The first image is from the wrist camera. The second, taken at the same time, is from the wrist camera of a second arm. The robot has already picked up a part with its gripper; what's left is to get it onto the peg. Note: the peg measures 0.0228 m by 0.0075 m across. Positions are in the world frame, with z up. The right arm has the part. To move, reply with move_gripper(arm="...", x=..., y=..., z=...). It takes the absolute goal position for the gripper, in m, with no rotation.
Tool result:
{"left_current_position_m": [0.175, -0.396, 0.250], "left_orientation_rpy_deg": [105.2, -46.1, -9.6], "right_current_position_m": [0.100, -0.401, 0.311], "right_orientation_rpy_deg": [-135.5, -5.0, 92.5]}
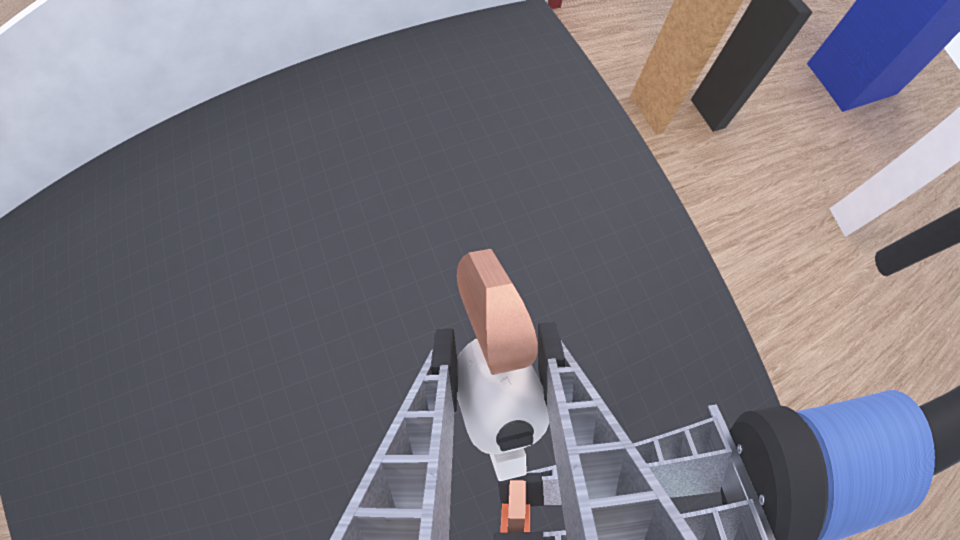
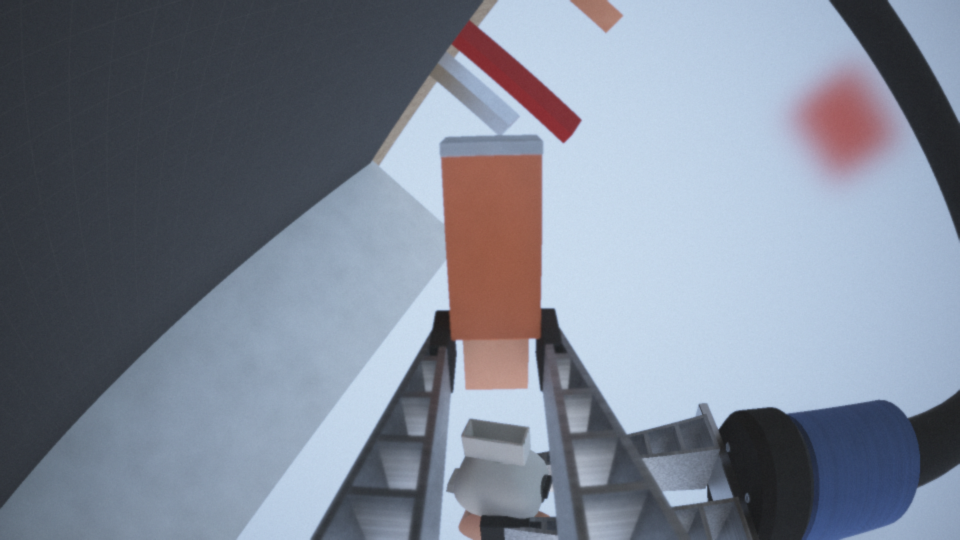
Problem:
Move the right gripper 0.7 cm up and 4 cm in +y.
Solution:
move_gripper(arm="right", x=0.100, y=-0.361, z=0.318)
